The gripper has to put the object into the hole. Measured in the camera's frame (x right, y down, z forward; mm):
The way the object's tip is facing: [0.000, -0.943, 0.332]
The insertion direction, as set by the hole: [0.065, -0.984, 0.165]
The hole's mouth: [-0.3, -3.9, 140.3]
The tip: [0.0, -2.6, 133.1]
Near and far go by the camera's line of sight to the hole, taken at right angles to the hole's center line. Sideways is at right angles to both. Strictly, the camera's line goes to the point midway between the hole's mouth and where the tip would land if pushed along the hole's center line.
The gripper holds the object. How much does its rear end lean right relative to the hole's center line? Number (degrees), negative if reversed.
4

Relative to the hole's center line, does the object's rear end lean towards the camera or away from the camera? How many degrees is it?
Towards, 10 deg

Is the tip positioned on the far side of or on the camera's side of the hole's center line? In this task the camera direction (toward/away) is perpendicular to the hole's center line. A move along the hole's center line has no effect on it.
Camera's side
